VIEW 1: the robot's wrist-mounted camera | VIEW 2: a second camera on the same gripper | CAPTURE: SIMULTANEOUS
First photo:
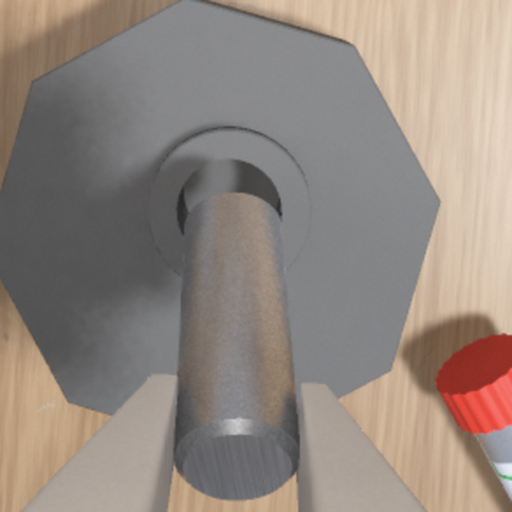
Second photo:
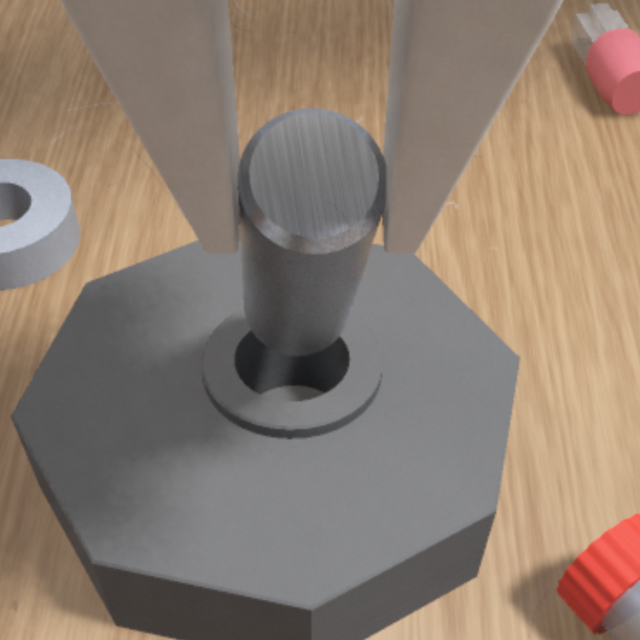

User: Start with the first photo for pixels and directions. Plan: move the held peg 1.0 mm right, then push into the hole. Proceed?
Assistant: No. That move goes the wrong way. Tilt the held peg's tail end 2° left and 29° up in the image, pivoting on its tip. Shift the held peg 1.0 mm left. Then push it straight in.
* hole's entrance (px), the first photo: (229, 211)
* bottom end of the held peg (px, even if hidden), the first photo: (232, 224)
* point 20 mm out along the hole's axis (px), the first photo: (225, 241)
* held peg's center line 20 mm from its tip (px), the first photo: (234, 317)
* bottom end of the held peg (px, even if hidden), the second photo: (296, 306)
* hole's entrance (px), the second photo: (292, 358)
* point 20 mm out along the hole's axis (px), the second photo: (289, 263)
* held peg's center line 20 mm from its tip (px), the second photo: (303, 259)
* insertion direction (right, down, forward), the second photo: [0.00, 0.56, 0.83]
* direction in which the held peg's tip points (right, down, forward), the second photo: [-0.06, 0.09, 0.99]
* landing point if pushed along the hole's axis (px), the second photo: (297, 355)
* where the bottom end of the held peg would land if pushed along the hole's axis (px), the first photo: (234, 208)
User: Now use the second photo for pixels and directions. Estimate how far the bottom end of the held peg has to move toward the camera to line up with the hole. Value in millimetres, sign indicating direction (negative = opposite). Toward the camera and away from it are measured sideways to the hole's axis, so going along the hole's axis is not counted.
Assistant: 0.5
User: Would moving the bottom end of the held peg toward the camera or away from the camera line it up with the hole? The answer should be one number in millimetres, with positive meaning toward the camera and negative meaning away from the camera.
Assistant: 0.5
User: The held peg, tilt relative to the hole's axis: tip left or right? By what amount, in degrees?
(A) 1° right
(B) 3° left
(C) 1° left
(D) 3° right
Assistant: B
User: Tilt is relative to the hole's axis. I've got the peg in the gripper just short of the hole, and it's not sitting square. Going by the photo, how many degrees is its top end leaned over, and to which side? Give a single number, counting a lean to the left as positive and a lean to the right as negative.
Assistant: -3°
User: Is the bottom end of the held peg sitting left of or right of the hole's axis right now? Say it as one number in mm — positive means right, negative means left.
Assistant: 0.9
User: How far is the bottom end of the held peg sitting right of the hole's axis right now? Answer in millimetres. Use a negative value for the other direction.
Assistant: 0.9
